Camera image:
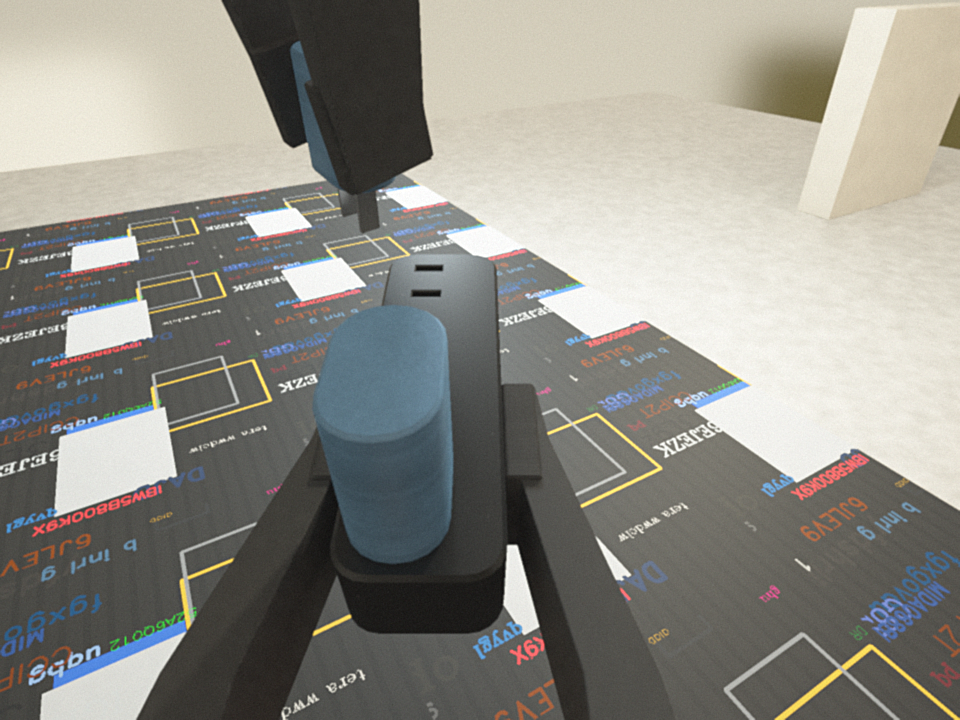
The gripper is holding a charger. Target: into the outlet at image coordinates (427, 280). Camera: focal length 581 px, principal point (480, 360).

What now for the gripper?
Roll the charger 36.4° clockwise, as seen from its rear end. Shift the charger 17.9 mm to the right and 32.6 mm nearer to the camera. Then slide it straight in.
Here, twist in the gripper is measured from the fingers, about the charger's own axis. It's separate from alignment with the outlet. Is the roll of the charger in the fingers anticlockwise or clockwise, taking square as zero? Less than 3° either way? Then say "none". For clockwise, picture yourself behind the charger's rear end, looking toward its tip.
none
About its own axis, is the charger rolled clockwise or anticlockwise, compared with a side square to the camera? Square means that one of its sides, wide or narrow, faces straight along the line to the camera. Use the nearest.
Anticlockwise
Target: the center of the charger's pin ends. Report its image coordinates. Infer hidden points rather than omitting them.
(360, 222)
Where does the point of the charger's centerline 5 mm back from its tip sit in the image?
(358, 207)
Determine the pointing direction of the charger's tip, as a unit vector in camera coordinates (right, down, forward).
[-0.01, 0.74, 0.67]
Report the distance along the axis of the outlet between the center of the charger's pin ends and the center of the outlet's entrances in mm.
2.5 mm
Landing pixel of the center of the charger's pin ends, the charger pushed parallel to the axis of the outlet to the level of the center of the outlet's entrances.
(361, 229)
